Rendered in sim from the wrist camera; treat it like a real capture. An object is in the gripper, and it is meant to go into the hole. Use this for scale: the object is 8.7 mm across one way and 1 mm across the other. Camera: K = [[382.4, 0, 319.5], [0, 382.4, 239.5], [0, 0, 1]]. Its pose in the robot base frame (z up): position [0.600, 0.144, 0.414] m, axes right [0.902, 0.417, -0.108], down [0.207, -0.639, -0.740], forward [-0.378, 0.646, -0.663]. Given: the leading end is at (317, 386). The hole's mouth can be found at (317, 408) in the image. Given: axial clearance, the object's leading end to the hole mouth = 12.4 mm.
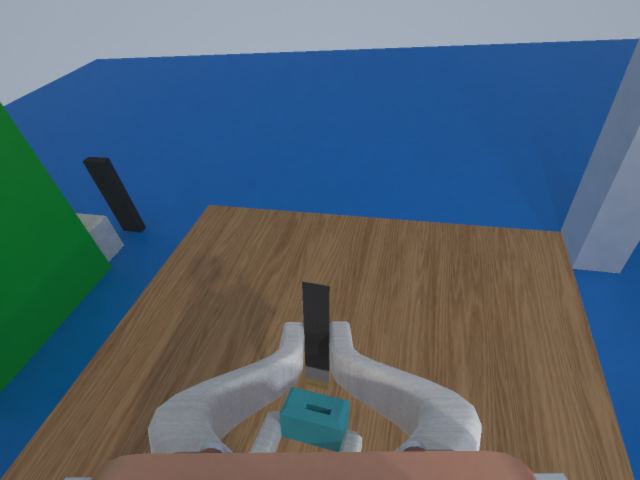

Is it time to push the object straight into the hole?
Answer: Yes. It's lined up and straight, so push it straight in.

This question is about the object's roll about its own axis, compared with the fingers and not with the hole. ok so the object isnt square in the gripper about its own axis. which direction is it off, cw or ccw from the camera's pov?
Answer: cw

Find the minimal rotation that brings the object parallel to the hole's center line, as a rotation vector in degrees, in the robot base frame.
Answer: [0, 0, 0]

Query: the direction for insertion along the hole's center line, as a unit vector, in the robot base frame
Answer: [0.00, -0.23, -0.97]

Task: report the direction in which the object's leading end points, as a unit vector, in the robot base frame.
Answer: [0.00, -0.23, -0.97]
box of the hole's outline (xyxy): [304, 403, 331, 414]
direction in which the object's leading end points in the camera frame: [0.01, 0.87, 0.50]
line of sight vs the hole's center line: 36 deg
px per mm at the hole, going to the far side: 2.3
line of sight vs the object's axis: 39 deg
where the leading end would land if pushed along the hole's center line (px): (318, 408)
